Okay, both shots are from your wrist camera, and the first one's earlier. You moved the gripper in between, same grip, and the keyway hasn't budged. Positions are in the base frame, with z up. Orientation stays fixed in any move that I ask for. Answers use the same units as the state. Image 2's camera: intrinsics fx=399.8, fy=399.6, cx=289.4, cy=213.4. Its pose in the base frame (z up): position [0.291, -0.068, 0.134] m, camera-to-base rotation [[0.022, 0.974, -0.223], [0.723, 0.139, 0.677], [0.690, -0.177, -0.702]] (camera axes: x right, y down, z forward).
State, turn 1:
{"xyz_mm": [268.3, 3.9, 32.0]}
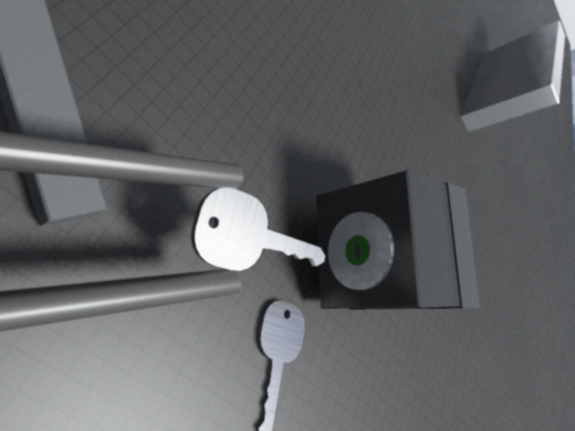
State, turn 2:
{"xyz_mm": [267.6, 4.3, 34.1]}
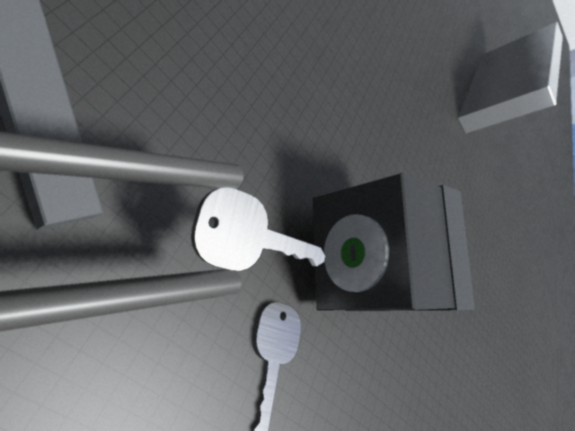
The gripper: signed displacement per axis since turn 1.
[-0.7, 0.4, 2.1]
